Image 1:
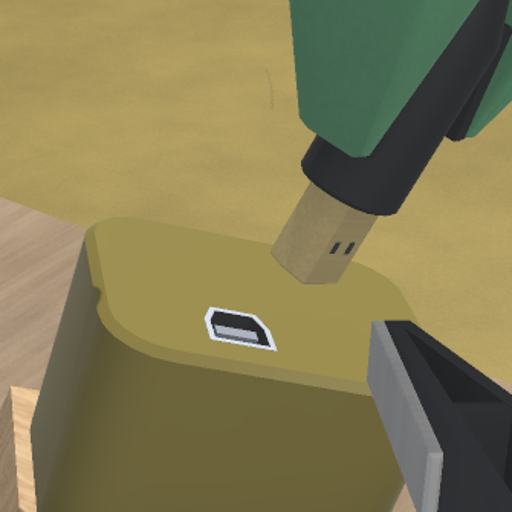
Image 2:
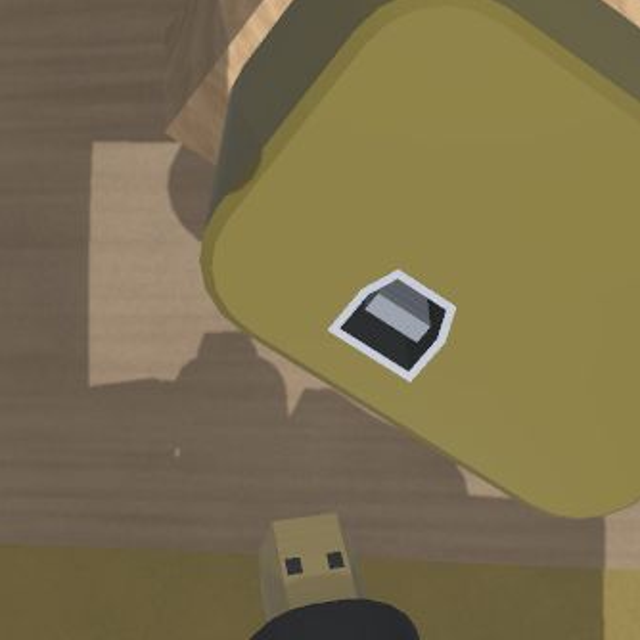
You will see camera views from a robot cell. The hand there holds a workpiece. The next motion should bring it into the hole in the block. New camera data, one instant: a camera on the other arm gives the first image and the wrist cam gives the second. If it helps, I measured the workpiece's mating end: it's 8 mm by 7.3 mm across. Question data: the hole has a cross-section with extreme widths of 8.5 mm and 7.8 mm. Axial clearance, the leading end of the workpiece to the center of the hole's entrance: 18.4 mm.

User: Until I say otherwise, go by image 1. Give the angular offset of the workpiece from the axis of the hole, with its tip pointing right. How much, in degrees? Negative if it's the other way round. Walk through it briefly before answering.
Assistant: Tip at (300, 268)
10 mm back along its center line: (339, 203)
If it were straight, that would be at (326, 200)
The difference has a component of 13.2 px right
At about 7.96 px/mm, that's 13.2 / 7.96 = 1.7 mm
Its rear end leans asin(1.7 / 10) = 10° that way, so its tip points left
=> -10
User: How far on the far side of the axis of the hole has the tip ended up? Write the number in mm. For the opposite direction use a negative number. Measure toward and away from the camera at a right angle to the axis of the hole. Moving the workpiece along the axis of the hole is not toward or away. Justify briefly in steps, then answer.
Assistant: Image 1: tip at (300, 268), hole at (238, 327)
Image 2: tip at (304, 546), hole at (398, 322)
Let g be the gap along the axis, d the offset away from image 1's camera, and s the offset to the right in image 1
s ≈ 5.1 mm
In image 1 it looks 9.9 mm out along the axis: 0.89 g + 0.46 d - 0.01 s = 9.9
In image 2 it looks -9.7 mm across the axis (right is positive): 0.88 d + 0.47 s = -9.7
Solving: g = 18.3 mm, d = -13.7 mm
=> -13.7
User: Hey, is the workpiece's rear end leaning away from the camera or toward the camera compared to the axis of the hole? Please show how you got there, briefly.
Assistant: If it were straight, the workpiece would be seen about 66° from end-on
It's seen about 72° from end-on
Its rear end leans 72 - 66 = 6° away from the camera, so its tip points toward the camera
=> Away
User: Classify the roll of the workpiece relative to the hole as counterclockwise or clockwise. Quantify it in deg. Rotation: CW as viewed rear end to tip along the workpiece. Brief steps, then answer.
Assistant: Across its tip, its midline runs from (280, 252) to (319, 285)
Matched to the hole, that would run from (293, 256) to (306, 281)
So it's rolled about 37° counterclockwise
=> Counterclockwise, 37 degrees
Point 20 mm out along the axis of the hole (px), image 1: (282, 207)
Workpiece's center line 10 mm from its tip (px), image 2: (323, 634)
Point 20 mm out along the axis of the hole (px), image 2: (407, 447)
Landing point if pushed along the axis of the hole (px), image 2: (308, 423)
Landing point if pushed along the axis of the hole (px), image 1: (255, 383)
